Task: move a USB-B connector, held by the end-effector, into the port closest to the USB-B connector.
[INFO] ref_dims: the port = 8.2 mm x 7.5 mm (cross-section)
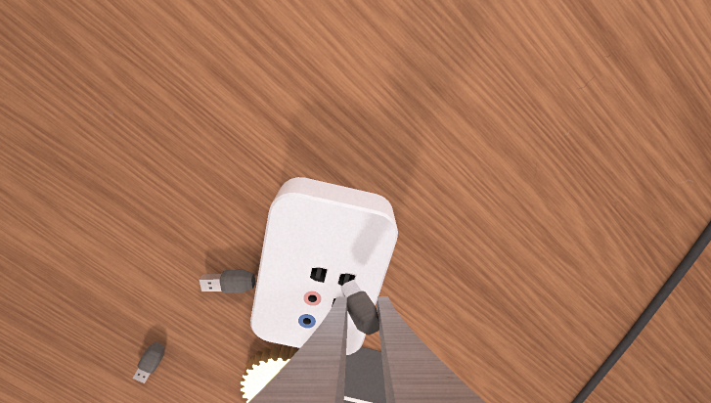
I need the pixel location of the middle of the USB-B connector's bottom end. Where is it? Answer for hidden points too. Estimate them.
[348, 289]
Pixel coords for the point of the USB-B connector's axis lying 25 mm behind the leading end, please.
[367, 320]
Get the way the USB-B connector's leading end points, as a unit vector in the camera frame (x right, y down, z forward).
[-0.30, -0.26, 0.92]
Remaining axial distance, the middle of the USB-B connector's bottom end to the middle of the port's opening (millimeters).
7.5 mm
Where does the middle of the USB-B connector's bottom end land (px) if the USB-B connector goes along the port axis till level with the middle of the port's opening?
[348, 279]
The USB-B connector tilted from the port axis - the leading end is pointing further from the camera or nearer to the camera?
further
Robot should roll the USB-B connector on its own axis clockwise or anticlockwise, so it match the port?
clockwise
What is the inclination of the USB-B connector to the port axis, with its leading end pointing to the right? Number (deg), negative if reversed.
-19
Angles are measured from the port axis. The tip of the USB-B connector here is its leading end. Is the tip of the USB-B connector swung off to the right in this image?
No.
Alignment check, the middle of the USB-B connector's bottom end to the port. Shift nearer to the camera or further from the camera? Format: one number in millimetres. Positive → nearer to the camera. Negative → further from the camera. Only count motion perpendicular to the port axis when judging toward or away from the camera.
-0.5
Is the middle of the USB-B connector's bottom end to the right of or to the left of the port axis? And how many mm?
right, 1.3 mm
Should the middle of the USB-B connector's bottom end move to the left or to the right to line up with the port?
left
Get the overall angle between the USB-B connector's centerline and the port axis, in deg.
20 degrees
